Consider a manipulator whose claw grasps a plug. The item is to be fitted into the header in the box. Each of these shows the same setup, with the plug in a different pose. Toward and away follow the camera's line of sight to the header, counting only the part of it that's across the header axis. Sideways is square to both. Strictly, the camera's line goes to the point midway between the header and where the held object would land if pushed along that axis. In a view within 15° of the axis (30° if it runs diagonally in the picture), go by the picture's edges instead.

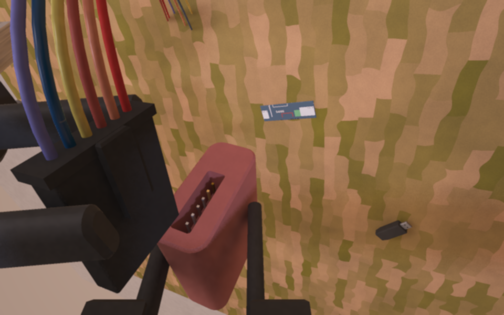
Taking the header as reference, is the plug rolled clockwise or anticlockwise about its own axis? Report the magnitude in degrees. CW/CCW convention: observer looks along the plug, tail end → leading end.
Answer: 3° anticlockwise
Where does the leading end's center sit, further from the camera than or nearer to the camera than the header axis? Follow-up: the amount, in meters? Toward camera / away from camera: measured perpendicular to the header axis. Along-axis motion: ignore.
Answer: 0.013 m nearer
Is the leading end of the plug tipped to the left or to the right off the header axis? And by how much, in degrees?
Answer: 5° left
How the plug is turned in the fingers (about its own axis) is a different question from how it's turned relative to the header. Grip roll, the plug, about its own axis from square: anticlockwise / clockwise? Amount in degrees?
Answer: 24° clockwise
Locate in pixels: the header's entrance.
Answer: (199, 199)
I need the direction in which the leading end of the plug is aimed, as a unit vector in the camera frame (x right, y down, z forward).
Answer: [0.04, 0.81, 0.58]

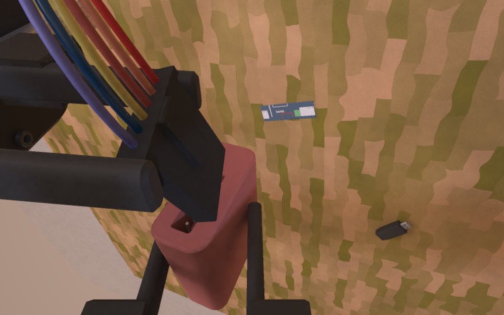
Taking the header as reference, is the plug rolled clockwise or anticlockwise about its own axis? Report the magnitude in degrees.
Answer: 17° anticlockwise
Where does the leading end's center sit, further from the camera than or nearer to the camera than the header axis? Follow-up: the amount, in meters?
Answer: 0.003 m nearer
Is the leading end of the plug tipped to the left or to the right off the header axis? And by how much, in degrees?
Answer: 18° right
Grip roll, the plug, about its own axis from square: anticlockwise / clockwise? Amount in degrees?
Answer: 2° clockwise
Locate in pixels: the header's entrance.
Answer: (199, 199)
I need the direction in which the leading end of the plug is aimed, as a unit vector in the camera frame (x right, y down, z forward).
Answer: [0.29, 0.52, 0.80]

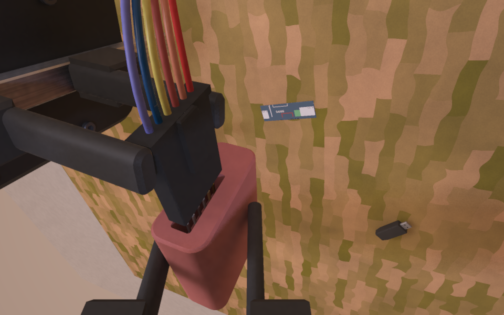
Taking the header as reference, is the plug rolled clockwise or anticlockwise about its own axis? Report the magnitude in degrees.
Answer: 0°
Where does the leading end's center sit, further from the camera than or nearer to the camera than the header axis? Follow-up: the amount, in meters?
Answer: 0.000 m
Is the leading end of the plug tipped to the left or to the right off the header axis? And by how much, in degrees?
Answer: 0°
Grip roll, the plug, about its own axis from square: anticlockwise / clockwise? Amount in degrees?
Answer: 0°
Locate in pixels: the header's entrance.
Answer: (199, 199)
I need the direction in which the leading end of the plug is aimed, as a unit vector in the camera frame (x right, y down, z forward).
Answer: [0.04, 0.70, 0.72]

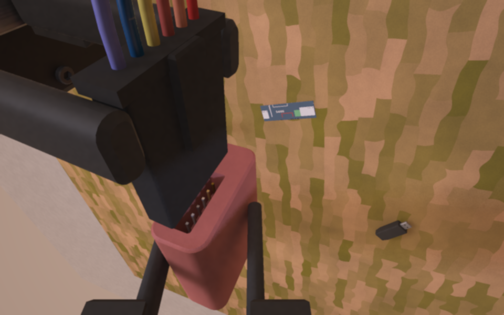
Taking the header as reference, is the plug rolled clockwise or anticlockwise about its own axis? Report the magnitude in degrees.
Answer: 1° clockwise
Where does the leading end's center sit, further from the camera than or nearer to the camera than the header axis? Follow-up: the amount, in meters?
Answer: 0.013 m nearer
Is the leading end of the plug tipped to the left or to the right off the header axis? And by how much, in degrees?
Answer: 3° left
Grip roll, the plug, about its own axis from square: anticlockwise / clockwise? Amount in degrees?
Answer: 0°
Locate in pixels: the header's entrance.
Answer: (199, 199)
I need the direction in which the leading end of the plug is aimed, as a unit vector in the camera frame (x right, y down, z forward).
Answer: [-0.02, 0.68, 0.73]

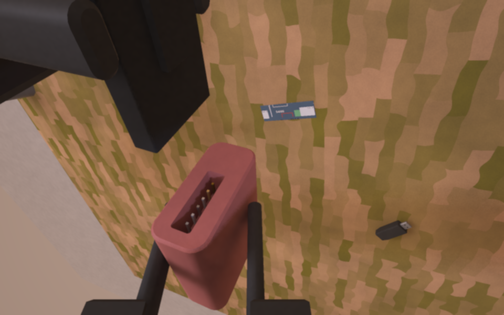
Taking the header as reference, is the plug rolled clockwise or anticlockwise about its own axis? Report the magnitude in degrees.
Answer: 0°
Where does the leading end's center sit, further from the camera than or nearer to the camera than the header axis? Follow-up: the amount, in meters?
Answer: 0.000 m
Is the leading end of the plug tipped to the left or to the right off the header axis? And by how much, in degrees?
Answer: 0°
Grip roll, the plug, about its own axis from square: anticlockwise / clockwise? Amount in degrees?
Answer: 0°
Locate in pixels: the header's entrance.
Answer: (199, 199)
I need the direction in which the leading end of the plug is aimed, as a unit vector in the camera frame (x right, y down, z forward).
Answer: [0.04, 0.70, 0.71]

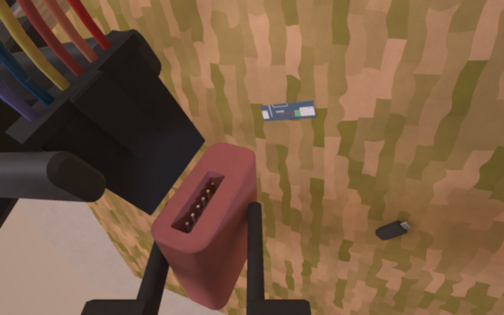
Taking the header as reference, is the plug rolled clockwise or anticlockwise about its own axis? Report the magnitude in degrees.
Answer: 11° clockwise
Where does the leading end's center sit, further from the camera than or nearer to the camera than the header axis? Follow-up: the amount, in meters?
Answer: 0.004 m nearer
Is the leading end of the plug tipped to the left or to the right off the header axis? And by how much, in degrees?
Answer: 18° right
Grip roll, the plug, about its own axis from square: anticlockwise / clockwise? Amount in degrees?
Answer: 22° clockwise
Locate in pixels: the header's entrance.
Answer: (199, 199)
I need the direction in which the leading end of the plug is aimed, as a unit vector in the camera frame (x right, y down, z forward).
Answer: [0.29, 0.52, 0.80]

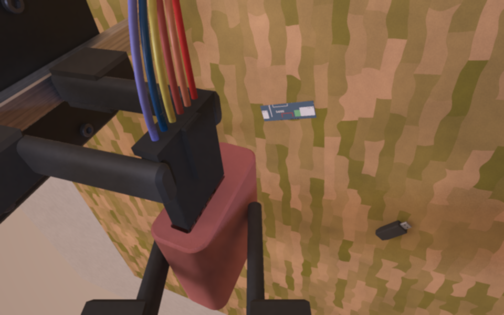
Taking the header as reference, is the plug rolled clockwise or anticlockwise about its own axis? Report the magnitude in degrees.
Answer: 0°
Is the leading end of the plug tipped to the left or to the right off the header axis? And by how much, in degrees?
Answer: 0°
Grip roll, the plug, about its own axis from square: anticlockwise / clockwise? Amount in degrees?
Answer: 6° clockwise
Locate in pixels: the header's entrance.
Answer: (199, 199)
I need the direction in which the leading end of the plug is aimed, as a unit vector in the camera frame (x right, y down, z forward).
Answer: [0.04, 0.70, 0.72]

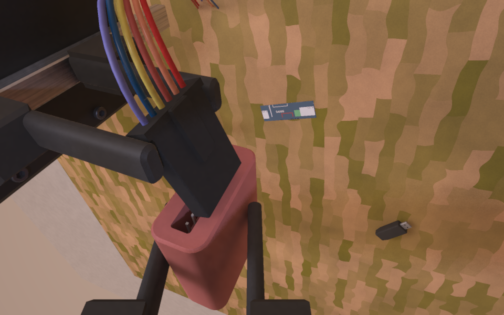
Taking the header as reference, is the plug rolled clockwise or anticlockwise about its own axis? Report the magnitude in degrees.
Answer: 0°
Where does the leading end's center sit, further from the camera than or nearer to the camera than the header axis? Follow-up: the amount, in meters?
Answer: 0.000 m
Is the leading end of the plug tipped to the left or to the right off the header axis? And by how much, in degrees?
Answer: 16° right
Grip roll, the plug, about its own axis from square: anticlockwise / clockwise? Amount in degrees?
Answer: 1° clockwise
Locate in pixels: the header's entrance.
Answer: (199, 199)
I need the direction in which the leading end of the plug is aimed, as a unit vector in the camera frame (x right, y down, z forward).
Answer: [0.36, 0.73, 0.58]
